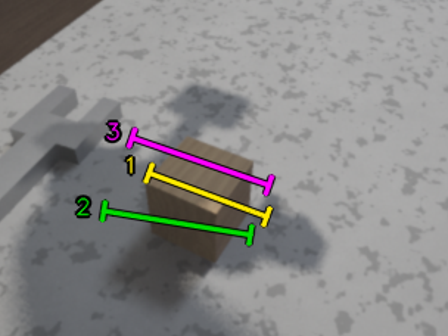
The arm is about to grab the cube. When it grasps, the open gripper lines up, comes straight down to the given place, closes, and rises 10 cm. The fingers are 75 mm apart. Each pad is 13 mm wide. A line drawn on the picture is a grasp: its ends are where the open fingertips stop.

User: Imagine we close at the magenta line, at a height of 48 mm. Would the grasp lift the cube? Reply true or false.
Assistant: false
